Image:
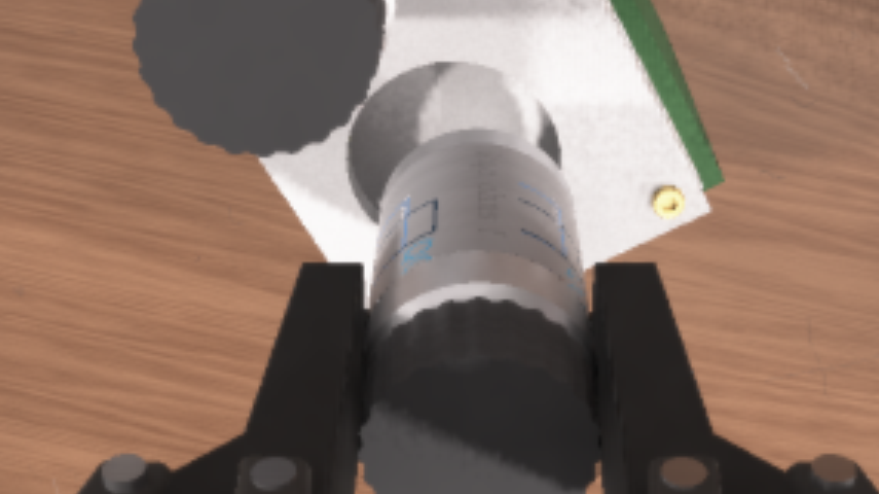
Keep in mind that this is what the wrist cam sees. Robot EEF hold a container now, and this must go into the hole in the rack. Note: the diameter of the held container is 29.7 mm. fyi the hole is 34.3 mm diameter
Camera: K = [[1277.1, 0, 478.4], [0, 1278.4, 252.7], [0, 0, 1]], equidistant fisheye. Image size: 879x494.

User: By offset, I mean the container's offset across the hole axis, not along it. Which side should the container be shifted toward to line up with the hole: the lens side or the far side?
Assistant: the lens side

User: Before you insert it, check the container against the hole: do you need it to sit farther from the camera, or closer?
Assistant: Closer

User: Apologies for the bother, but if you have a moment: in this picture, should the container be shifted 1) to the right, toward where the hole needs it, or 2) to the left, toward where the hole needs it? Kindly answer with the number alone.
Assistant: 2

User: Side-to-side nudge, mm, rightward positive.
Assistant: -4 mm

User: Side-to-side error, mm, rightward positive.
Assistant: 4 mm
